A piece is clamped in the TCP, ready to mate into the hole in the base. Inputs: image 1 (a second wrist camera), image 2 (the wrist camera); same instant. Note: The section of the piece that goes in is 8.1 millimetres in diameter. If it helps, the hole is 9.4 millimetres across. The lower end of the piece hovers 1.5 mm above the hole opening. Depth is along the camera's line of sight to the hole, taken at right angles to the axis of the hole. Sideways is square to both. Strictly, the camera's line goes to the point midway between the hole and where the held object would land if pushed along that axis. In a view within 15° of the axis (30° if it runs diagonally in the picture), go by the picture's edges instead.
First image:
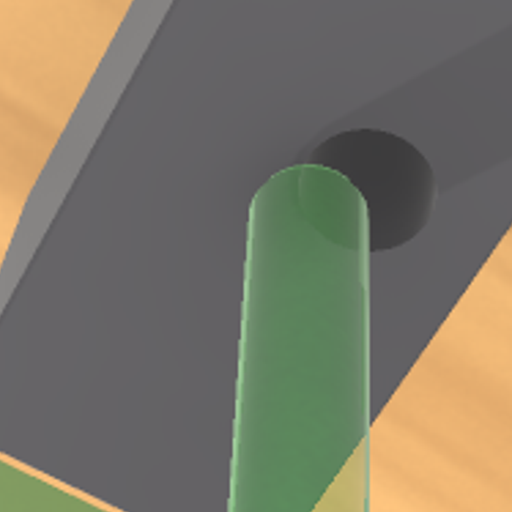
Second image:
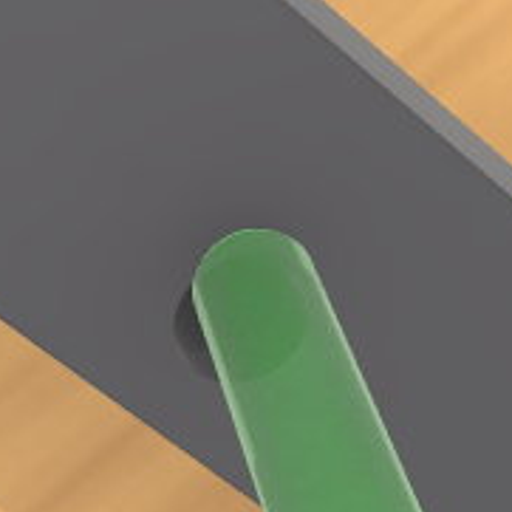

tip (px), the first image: (309, 210)
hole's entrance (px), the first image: (367, 191)
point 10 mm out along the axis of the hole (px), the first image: (356, 266)
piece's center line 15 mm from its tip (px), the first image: (304, 341)
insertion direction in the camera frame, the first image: [0.11, -0.59, 0.80]
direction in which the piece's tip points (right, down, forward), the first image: [0.04, -0.65, 0.76]
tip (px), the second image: (250, 278)
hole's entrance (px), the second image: (241, 321)
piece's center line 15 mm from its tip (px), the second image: (296, 396)
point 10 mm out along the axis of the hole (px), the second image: (282, 390)
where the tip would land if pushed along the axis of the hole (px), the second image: (245, 268)
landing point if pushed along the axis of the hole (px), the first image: (311, 199)

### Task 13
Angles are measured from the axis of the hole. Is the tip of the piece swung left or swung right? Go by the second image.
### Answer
It's swung right.

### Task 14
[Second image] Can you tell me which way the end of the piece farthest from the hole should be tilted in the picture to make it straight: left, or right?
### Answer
Right

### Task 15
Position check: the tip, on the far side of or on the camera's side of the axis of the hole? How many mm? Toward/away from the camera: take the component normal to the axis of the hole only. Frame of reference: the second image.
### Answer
3.4 mm to the camera's side

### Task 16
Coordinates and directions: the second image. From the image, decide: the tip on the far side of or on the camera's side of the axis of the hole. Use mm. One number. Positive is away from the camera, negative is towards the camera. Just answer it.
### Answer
-3.4

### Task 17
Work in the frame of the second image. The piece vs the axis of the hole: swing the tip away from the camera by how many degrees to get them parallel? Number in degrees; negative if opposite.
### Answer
+1

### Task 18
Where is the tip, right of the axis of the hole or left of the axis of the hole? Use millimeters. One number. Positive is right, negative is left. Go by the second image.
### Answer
+2.0

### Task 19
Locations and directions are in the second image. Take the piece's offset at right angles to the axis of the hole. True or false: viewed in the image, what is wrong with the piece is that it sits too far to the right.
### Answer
True

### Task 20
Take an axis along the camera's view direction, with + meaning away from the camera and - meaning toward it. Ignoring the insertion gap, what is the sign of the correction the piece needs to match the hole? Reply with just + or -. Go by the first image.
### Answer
-

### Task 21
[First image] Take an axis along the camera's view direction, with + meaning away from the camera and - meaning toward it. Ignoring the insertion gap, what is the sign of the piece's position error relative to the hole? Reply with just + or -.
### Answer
+
